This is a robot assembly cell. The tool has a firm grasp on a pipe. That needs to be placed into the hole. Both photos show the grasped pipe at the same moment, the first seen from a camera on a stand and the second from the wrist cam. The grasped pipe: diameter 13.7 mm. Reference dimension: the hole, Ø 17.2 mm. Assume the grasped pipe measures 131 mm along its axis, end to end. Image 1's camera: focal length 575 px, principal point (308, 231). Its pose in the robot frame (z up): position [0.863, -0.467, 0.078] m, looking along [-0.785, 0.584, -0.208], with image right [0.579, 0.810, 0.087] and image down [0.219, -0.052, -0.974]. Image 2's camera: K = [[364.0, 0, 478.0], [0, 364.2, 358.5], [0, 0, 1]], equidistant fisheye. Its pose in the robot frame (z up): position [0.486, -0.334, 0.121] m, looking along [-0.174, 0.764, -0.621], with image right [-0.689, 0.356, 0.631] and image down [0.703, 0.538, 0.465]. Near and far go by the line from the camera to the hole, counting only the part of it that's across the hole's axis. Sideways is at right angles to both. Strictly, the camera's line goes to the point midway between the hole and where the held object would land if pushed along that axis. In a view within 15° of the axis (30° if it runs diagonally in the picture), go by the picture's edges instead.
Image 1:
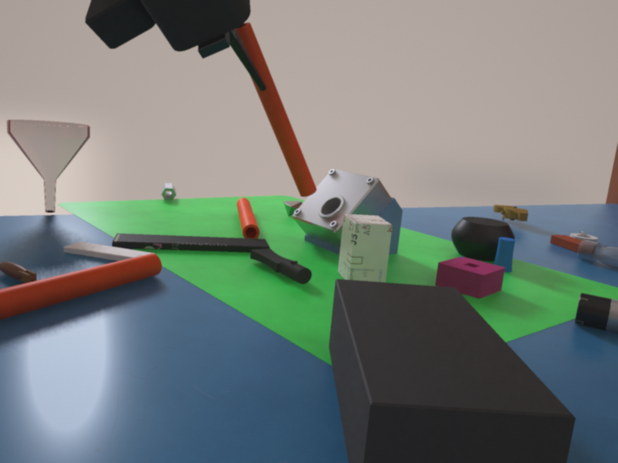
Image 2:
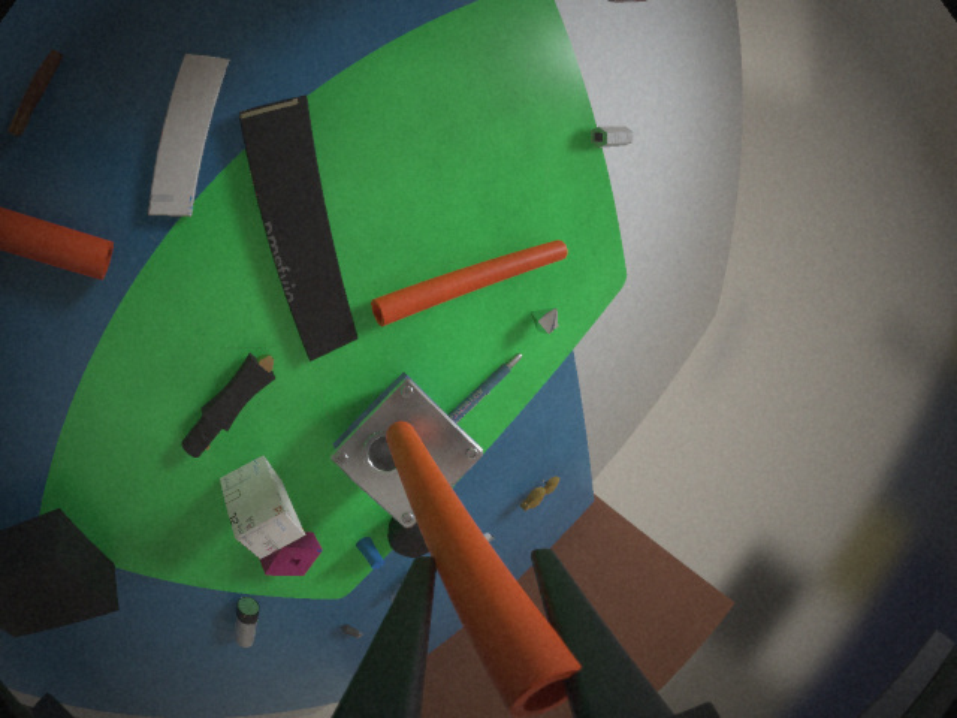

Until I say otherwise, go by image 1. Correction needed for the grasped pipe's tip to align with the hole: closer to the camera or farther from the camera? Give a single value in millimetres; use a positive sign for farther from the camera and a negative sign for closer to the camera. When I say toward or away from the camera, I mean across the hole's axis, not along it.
-12
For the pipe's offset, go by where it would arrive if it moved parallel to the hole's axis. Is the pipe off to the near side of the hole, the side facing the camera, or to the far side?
far
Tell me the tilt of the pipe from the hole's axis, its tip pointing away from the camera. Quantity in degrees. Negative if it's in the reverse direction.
-5
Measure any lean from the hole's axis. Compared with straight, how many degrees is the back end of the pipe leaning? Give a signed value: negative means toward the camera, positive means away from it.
+5°
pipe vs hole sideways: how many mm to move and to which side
7 mm, right
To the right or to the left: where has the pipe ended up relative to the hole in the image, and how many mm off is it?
To the left, 7 mm
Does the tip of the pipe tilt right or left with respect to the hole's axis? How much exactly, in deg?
Left, 14 deg
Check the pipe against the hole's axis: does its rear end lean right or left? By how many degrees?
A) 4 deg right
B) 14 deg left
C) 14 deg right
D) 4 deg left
C
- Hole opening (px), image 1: (330, 205)
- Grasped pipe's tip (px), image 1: (308, 192)
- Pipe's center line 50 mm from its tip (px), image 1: (284, 134)
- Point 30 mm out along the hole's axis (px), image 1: (310, 179)
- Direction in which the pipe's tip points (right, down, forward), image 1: [0.34, 0.80, 0.49]
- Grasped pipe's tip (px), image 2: (400, 435)
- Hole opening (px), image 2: (385, 454)
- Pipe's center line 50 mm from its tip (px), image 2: (424, 484)
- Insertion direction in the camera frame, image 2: [-0.18, 0.07, 0.98]
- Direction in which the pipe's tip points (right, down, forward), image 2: [-0.35, -0.12, 0.93]
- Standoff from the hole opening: 15 mm
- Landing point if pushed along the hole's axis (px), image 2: (401, 431)
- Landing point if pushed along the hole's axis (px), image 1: (318, 204)
